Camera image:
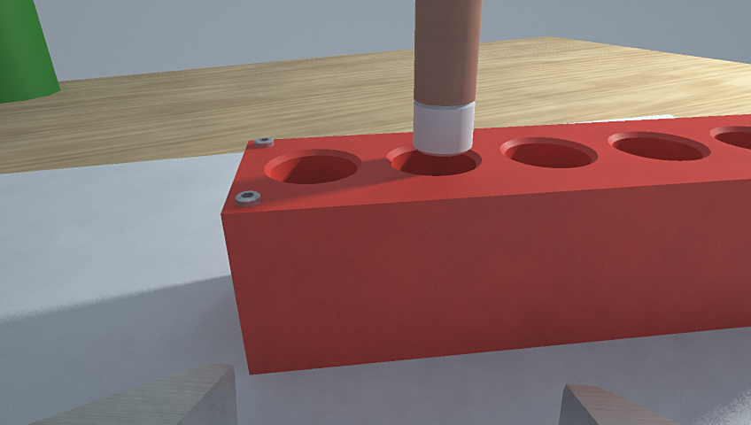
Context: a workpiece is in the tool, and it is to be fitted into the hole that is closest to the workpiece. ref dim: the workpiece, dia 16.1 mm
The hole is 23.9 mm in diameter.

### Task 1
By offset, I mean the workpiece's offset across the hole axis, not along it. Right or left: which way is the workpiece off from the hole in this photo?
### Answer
It's off to the right.
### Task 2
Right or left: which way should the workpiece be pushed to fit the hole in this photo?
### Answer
It should be pushed to the left.
